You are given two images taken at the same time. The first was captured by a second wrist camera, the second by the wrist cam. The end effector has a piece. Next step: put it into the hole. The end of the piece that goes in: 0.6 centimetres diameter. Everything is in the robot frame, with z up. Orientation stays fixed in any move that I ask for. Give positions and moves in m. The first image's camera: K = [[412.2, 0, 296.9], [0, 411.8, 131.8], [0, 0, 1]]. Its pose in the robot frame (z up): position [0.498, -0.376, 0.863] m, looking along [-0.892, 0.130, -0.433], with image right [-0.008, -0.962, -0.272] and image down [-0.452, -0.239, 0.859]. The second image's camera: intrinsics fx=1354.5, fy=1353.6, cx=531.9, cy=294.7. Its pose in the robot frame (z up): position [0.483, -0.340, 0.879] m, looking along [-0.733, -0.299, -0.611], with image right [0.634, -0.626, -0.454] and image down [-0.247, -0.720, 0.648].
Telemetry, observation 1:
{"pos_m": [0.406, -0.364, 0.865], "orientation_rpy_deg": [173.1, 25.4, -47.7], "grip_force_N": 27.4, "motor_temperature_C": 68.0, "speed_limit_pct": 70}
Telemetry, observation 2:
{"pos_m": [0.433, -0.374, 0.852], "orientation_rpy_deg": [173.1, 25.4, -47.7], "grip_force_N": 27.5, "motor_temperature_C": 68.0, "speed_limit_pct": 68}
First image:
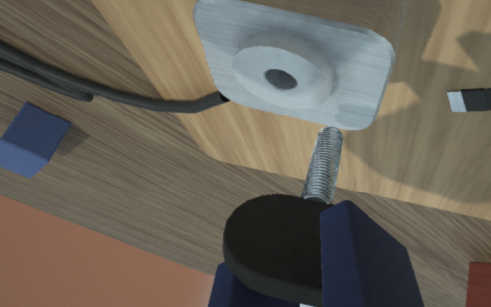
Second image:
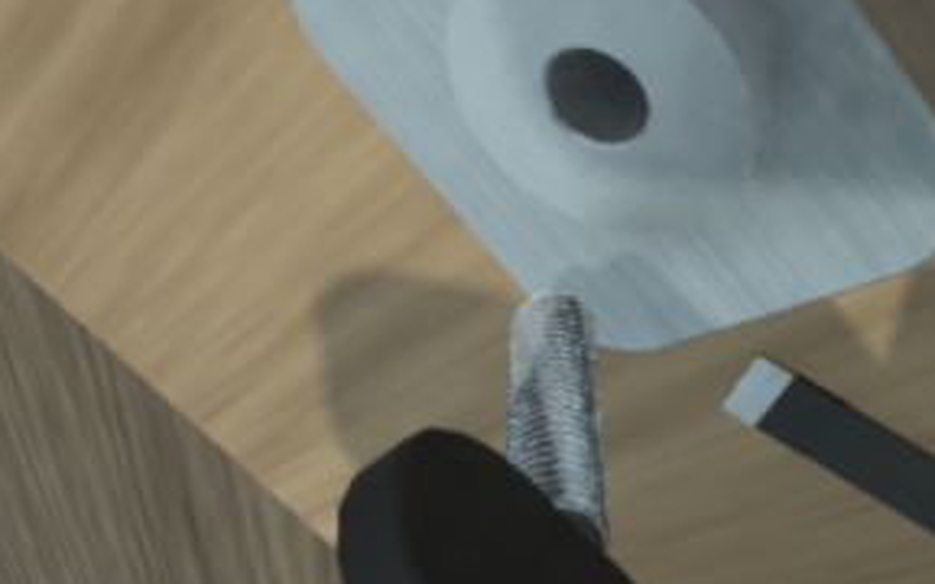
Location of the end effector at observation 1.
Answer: [0.406, -0.364, 0.865]
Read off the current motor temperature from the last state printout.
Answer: 68.0 C
